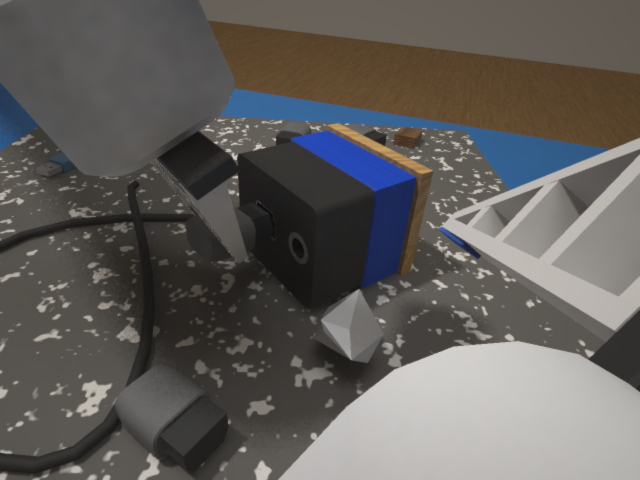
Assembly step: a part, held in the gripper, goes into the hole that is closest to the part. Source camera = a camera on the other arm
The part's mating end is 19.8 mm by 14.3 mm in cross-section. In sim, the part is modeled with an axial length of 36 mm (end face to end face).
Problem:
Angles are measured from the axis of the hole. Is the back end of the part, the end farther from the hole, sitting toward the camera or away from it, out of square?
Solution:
Toward the camera
